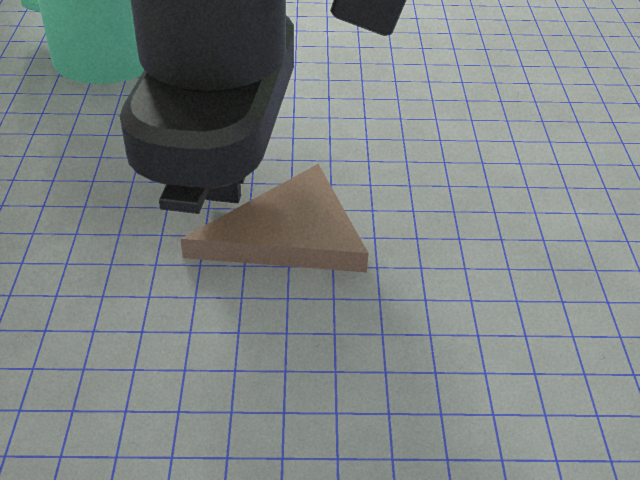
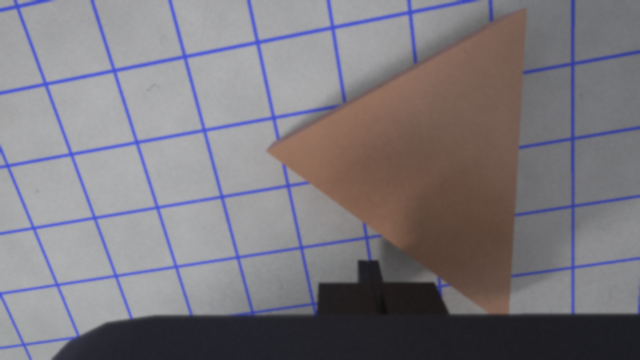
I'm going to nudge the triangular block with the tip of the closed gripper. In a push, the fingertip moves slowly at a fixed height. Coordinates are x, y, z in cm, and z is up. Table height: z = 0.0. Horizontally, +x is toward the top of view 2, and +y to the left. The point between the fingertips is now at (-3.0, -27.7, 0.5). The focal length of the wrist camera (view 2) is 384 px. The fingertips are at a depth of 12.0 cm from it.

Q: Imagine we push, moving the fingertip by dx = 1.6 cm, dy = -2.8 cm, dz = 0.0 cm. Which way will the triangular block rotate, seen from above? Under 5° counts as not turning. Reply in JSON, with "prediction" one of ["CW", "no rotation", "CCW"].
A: {"prediction": "CCW"}

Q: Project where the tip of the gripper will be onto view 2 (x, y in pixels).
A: (464, 237)

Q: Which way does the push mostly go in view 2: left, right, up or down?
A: right
